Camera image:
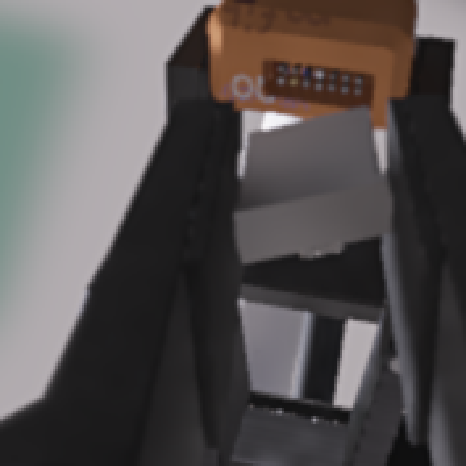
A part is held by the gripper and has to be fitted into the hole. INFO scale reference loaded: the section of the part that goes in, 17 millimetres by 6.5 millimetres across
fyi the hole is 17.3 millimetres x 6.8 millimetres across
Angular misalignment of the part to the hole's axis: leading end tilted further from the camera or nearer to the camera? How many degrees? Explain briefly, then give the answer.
Leading end at (312, 138)
20 mm back along its center line: (313, 220)
If it were straight, that would be at (280, 235)
The difference has a component of 21.6 px nearer to the camera
At about 6.45 px/mm, that's 21.6 / 6.45 = 3.3 mm
Its tail end leans asin(3.3 / 20) = 9° that way, so its leading end points further from the camera
Answer: 9° further
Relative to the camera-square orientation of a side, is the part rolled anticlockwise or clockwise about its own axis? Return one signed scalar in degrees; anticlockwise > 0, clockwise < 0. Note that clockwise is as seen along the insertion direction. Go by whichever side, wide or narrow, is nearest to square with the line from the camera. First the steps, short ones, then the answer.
Across its leading end, its midline runs from (251, 151) to (373, 125)
Square to the camera, that would run from (249, 139) to (374, 137)
So it's rolled about 13° anticlockwise
Answer: 13
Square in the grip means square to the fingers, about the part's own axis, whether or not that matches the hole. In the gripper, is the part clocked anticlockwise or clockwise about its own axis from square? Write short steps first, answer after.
Across its leading end, its midline runs from (251, 151) to (373, 125)
Square in the fingers, that would run from (249, 139) to (374, 137)
So it's rolled about 13° anticlockwise
Answer: Anticlockwise
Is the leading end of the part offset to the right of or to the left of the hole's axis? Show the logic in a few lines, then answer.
Leading end at (312, 138), hole at (317, 85)
Gap along the axis ≈ 13.9 mm
Pushed straight in, it lands at (329, 87)
Its miss has a component of 11.5 px to the right
Scale that way ≈ 6.62 px/mm
Offset = 11.5 / 6.62 = 1.7 mm
Answer: Right
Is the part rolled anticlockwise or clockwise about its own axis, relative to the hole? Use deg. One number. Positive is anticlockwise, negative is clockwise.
17
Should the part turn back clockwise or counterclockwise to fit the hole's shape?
clockwise
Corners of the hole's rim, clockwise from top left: (262, 57), (376, 74), (371, 112), (261, 96)
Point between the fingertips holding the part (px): (312, 178)
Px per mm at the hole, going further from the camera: 5.6
